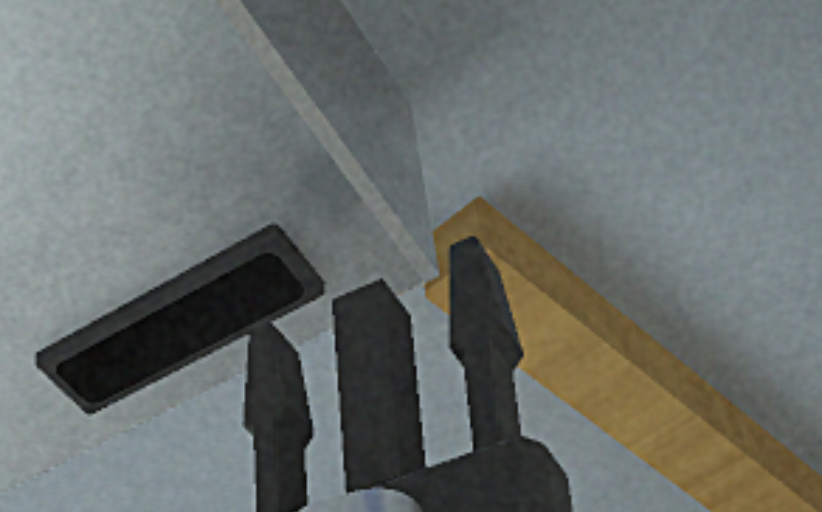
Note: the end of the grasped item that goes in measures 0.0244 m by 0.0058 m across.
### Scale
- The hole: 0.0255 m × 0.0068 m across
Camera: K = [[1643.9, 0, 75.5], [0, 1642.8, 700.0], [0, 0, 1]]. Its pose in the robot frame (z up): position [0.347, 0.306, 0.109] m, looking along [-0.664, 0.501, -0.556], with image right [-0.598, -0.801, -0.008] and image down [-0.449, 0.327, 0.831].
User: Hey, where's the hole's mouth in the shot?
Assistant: [176, 332]
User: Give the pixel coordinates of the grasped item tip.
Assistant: [371, 303]
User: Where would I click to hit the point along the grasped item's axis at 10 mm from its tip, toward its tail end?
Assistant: [378, 393]
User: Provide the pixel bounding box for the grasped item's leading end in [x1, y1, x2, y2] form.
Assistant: [247, 234, 501, 364]
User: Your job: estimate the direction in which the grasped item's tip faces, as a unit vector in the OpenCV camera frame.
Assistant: [0.02, -0.89, 0.46]
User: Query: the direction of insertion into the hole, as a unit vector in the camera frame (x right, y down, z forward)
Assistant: [0.01, -0.83, 0.56]
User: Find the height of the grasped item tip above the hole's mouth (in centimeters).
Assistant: 0.70
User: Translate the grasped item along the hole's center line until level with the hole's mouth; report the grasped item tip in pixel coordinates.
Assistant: [364, 249]
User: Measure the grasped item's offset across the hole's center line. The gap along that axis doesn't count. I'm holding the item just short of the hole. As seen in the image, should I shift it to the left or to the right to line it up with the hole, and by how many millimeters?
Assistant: To the left, 18.0 mm
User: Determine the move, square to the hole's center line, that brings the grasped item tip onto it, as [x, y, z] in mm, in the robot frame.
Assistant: [1.7, 19.5, 0.0]
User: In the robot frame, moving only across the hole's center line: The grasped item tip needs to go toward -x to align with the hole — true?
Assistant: No
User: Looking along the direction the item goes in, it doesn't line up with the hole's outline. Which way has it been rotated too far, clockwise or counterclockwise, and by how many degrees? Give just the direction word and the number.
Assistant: clockwise 2
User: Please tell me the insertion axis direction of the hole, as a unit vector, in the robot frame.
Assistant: [0.00, 0.00, -1.00]
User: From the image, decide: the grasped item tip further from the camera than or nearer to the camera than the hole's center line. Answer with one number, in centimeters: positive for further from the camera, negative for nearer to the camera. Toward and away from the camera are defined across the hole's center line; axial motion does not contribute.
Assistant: -0.76
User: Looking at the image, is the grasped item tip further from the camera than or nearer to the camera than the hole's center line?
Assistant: Nearer
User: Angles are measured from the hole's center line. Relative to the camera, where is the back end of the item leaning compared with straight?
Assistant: Away from the camera
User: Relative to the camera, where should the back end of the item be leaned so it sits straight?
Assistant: Toward the camera
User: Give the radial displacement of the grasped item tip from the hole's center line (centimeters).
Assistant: 1.95
